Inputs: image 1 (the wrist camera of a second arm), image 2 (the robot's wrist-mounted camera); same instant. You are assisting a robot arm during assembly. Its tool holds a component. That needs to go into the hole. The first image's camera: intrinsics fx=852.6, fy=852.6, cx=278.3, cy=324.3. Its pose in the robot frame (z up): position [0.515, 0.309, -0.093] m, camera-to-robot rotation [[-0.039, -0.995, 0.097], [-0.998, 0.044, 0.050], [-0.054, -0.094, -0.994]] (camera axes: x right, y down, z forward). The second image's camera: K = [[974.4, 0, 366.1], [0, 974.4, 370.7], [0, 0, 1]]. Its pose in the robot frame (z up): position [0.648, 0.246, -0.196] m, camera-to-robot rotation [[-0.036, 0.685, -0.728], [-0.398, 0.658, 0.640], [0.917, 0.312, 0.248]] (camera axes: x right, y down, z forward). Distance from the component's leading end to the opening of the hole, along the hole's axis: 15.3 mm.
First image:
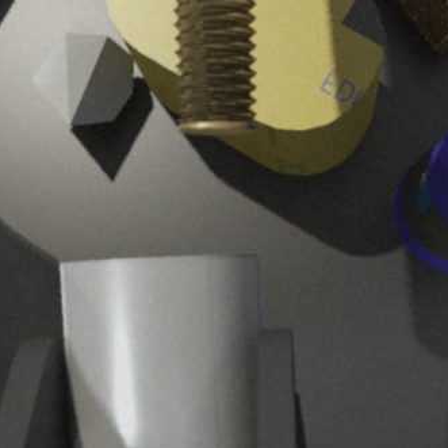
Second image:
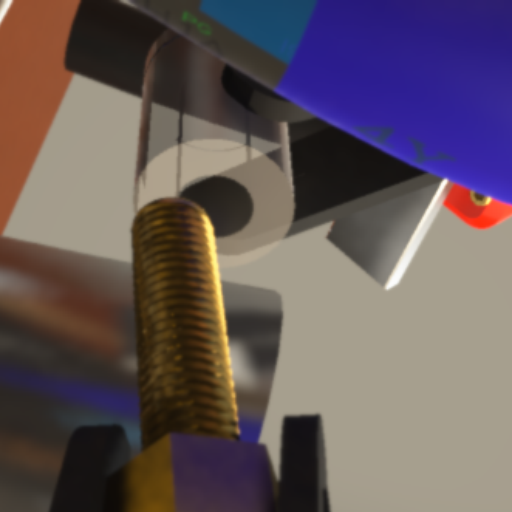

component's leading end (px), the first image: [217, 131]
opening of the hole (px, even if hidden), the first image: [161, 259]
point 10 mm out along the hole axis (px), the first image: [156, 171]
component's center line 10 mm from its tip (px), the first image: [215, 46]
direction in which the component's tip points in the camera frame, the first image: [0.01, 0.99, 0.14]
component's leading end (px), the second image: [171, 227]
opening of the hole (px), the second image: [214, 207]
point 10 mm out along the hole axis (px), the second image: [214, 252]
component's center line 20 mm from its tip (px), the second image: [181, 339]
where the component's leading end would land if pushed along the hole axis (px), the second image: [175, 156]
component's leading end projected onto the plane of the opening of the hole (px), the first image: [224, 257]
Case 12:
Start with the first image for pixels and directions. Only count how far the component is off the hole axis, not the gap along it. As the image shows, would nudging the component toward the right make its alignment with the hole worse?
Yes
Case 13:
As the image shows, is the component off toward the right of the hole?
Yes
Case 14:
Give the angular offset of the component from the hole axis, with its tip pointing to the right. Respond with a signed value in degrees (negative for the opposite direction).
-1
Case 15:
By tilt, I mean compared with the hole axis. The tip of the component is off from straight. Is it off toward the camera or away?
away
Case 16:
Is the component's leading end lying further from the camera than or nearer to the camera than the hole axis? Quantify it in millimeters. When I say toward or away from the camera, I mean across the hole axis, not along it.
6.5 mm further
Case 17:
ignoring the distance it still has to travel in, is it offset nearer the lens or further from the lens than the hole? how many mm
further from the lens, 6.5 mm
